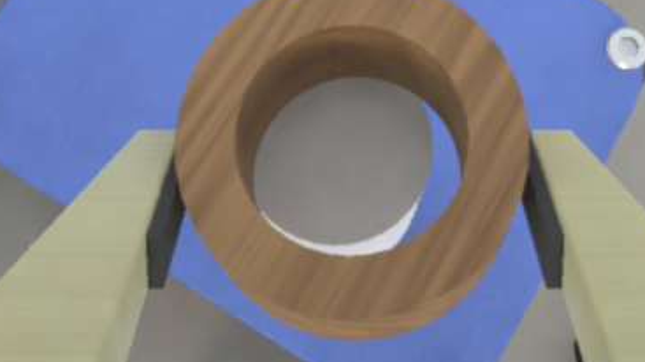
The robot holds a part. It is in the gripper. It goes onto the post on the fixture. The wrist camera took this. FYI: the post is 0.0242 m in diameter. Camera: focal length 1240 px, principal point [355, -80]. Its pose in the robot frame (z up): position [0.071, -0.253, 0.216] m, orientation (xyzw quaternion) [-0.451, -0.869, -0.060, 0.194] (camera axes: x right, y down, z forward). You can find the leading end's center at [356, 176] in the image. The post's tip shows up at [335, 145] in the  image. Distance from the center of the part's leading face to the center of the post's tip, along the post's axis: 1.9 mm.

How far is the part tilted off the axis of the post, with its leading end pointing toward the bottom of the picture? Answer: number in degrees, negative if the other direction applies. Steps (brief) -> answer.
Leading end at [356, 176]
10 mm back along its center line: [354, 156]
If it were straight, that would be at [356, 164]
The difference has a component of 8.3 px toward the top of the picture
At about 8.87 px/mm, that's 8.3 / 8.87 = 0.9 mm
Its back end leans asin(0.9 / 10) = 5° that way, so its leading end points toward the bottom of the picture
Answer: +5

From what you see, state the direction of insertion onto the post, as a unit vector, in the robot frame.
[0.00, 0.46, -0.89]

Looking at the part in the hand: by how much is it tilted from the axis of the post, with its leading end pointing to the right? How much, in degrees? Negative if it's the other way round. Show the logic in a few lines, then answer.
Leading end at [356, 176]
10 mm back along its center line: [354, 156]
If it were straight, that would be at [356, 164]
The difference has a component of 2.7 px to the left
At about 8.8 px/mm, that's 2.7 / 8.8 = 0.3 mm
Its back end leans asin(0.3 / 10) = 2° that way, so its leading end points to the right
Answer: +2

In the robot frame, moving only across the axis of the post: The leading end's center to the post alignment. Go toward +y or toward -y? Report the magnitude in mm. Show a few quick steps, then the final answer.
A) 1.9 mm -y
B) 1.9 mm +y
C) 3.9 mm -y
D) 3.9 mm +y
Move to the right ≈ -2.6 mm, along [-0.52, 0.76, 0.39]
Move toward the bottom of the picture ≈ -4.1 mm, along [0.86, 0.46, 0.24]
y: -2.6 × 0.76 + -4.1 × 0.46 = -3.9 mm
Answer: C

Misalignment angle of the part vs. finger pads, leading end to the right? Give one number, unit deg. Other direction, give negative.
+2

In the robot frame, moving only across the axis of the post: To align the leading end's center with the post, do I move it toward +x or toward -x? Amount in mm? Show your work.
Move to the right ≈ -2.6 mm, along [-0.52, 0.76, 0.39]
Move toward the bottom of the picture ≈ -4.1 mm, along [0.86, 0.46, 0.24]
x: -2.6 × -0.52 + -4.1 × 0.86 = -2.2 mm
Answer: -x, 2.2 mm

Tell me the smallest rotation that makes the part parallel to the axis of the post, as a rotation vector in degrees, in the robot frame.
[-4, 3, 2]

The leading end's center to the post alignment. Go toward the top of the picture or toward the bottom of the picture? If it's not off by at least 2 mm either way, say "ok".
Up
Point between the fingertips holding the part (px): [355, 148]
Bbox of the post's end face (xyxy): [238, 50, 432, 244]
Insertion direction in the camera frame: [0.00, 0.33, 0.94]
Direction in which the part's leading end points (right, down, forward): [0.03, 0.42, 0.91]
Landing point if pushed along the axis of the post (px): [356, 178]
